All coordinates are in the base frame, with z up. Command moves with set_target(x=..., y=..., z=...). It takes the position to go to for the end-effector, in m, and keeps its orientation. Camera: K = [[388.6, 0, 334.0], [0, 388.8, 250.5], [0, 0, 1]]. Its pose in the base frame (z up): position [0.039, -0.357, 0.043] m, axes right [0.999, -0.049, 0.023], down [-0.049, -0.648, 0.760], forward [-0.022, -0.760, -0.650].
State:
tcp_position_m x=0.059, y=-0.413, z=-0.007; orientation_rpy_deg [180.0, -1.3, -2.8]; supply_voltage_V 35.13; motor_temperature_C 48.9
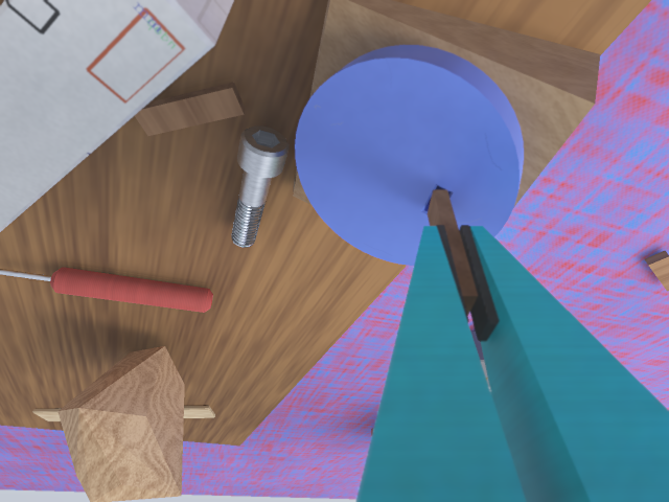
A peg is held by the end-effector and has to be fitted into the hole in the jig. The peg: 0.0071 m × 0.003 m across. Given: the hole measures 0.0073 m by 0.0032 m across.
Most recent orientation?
[180.0, -1.3, -2.8]
